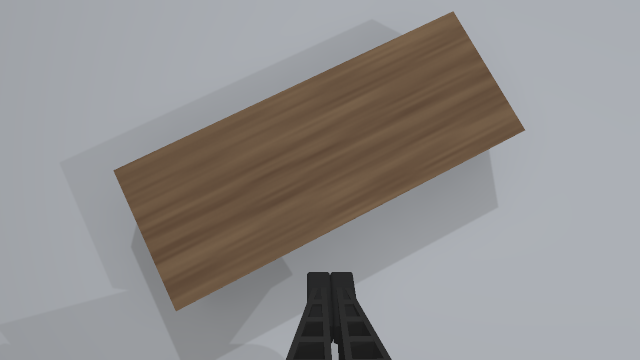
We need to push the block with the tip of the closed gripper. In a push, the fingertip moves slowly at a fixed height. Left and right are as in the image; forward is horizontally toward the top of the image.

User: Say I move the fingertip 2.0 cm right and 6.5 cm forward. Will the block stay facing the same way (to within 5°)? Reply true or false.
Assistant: false

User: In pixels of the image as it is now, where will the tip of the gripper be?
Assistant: (375, 126)

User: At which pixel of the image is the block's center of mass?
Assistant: (323, 158)

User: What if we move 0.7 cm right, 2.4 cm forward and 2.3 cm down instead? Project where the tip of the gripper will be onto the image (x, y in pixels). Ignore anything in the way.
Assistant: (340, 223)

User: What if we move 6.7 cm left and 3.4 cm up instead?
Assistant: (122, 291)
